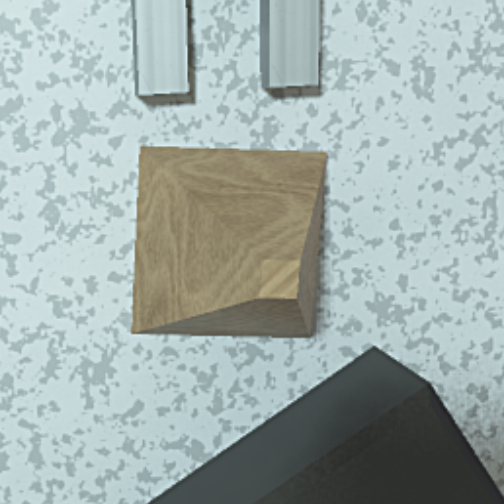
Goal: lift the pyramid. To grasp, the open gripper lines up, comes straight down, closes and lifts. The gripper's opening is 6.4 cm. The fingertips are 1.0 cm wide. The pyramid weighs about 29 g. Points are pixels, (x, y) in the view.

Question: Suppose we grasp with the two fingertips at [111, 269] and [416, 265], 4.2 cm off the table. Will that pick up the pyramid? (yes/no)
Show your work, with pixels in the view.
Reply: Way in: clear.
The fingers overlap it by 1.9 cm from their tips.
Width at the pads: 1.8 cm
Once gripped, the pads press on it about 15° from head-on.
Weight: about 29 g
Center of mass: [240, 253], 0.0 cm horizontally from the middle of where it's gripped
The pads can hold that.
Answer: yes
